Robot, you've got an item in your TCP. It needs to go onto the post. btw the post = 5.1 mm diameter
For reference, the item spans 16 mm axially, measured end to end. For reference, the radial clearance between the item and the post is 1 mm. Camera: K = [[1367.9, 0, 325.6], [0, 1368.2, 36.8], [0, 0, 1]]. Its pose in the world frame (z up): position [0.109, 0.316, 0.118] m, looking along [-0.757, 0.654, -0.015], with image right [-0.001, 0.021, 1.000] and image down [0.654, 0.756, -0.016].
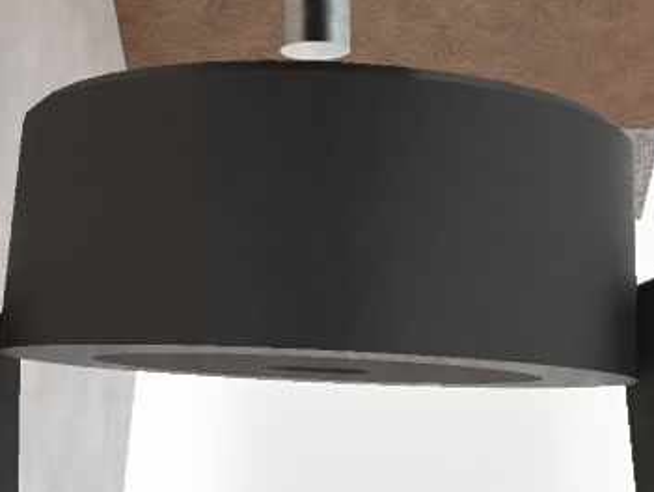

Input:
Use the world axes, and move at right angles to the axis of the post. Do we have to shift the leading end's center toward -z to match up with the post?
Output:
yes

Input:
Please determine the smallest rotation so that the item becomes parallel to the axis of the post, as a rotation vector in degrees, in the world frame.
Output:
[2, -3, 1]

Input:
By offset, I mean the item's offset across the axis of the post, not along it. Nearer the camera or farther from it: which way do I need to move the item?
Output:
Farther from it.

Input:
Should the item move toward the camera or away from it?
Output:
away

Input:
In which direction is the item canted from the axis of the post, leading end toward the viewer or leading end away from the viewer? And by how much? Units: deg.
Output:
0.7° away

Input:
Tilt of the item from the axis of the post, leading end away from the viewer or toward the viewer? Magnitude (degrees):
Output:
0.7° away

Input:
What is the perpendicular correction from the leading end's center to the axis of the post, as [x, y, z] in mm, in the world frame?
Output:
[-0.5, 0.8, -0.9]
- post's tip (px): [315, 50]
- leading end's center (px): [328, 137]
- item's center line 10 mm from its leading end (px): [321, 280]
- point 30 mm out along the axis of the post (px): [318, 483]
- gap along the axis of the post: 6.6 mm
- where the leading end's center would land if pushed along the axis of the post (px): [327, 47]
